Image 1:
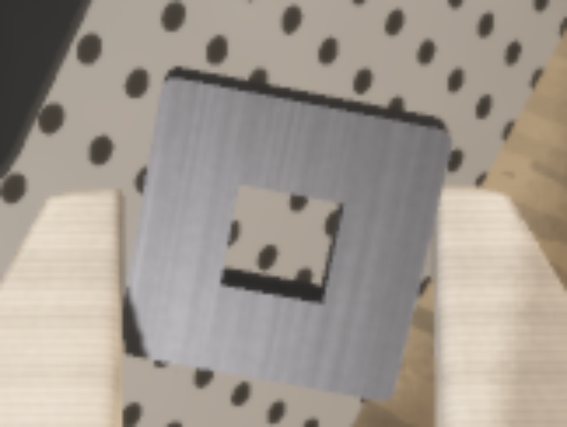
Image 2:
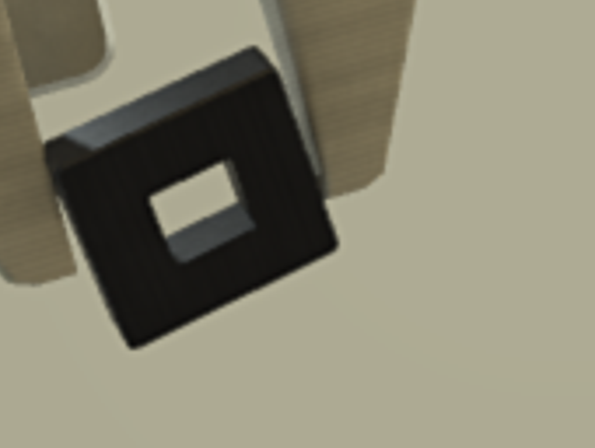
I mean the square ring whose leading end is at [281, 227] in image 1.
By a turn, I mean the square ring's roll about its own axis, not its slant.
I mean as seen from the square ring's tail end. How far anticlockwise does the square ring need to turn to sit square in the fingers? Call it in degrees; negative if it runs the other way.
+11
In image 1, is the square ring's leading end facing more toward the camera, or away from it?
Away
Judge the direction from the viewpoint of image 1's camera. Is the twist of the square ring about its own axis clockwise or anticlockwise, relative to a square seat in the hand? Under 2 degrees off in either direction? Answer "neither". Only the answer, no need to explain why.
Clockwise
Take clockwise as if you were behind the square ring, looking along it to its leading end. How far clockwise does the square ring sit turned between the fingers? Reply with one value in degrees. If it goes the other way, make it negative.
+11
